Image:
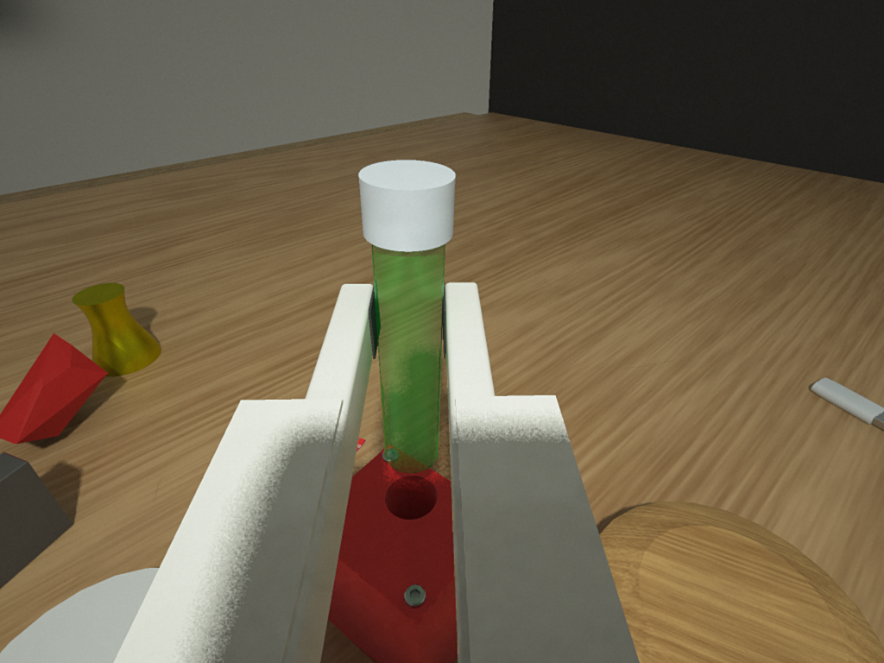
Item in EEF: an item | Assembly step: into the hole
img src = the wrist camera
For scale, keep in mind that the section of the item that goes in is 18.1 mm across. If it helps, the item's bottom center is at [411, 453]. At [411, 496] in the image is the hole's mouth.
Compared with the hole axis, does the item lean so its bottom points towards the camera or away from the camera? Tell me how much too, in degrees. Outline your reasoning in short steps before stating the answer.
Bottom at [411, 453]
50 mm back along its center line: [409, 332]
If it were straight, that would be at [404, 330]
The difference has a component of 2.3 px towards the camera
At about 2.01 px/mm, that's 2.3 / 2.01 = 1.1 mm
Its rear end leans asin(1.1 / 50) = 1° that way, so its bottom points away from the camera
So: Away, 1 deg

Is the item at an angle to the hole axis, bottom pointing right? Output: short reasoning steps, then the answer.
Bottom at [411, 453]
50 mm back along its center line: [409, 332]
If it were straight, that would be at [404, 330]
The difference has a component of 5.3 px right
At about 3.6 px/mm, that's 5.3 / 3.6 = 1.5 mm
Its rear end leans asin(1.5 / 50) = 2° that way, so its bottom points left
So: No

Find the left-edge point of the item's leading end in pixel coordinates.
[387, 454]

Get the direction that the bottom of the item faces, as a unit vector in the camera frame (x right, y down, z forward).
[-0.03, 0.82, 0.57]

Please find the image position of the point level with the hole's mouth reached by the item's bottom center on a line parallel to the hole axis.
[414, 497]
